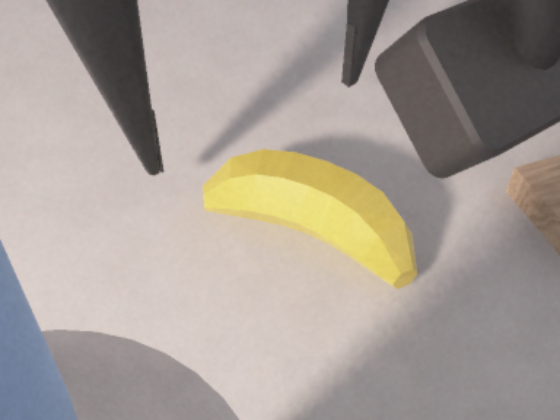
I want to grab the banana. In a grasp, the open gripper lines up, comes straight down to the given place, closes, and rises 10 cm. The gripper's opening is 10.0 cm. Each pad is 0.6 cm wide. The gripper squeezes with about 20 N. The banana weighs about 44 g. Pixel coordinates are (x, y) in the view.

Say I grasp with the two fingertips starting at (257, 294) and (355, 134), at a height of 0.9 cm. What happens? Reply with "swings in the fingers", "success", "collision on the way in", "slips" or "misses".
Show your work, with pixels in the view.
Way in: clear.
The fingers overlap it by 1.8 cm from their tips.
Width at the pads: 3.1 cm
Once gripped, the pads press on it head-on.
Weight: about 44 g
Center of mass: (312, 204), 0.3 cm horizontally from the middle of where it's gripped
The pads can hold that.
Answer: success
